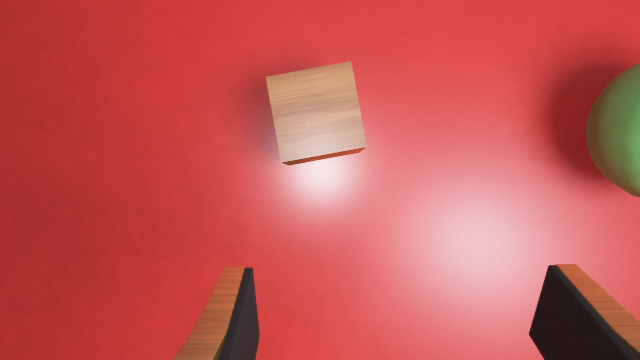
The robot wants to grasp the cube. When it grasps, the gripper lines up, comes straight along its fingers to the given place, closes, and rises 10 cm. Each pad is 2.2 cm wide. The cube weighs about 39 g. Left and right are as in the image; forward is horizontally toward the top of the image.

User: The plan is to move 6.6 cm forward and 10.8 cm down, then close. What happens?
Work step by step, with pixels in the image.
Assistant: Open fingertips: [291, 113] and [425, 111]
Their height above the table: 1.6 cm
Way in: a finger hits the cube at [279, 154].
Answer: A finger hits the cube on the way in.

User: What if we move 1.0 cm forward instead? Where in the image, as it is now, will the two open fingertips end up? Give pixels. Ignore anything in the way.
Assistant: [256, 260] and [537, 258]
